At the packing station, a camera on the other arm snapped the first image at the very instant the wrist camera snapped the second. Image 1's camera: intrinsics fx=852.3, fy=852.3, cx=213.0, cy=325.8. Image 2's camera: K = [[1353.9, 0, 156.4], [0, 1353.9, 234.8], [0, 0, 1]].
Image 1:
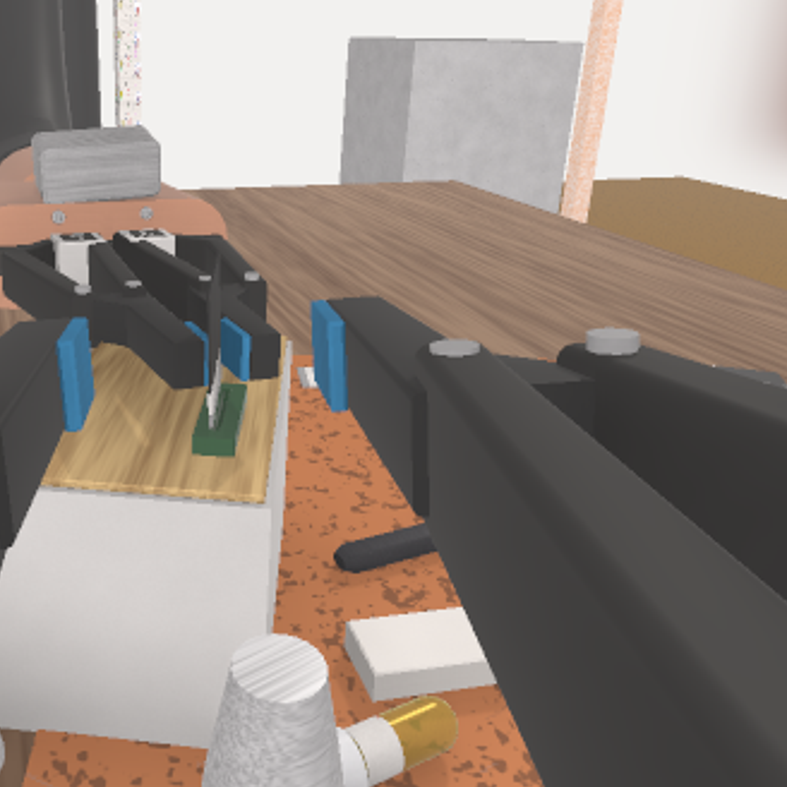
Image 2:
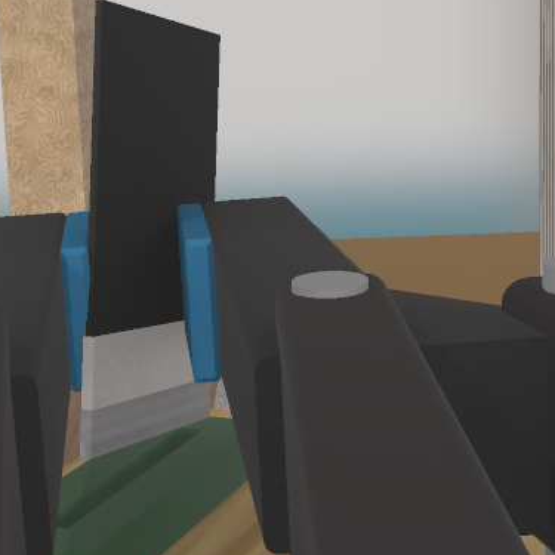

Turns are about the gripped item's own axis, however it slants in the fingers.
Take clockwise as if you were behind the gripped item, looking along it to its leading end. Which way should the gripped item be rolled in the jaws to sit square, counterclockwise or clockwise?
Counterclockwise
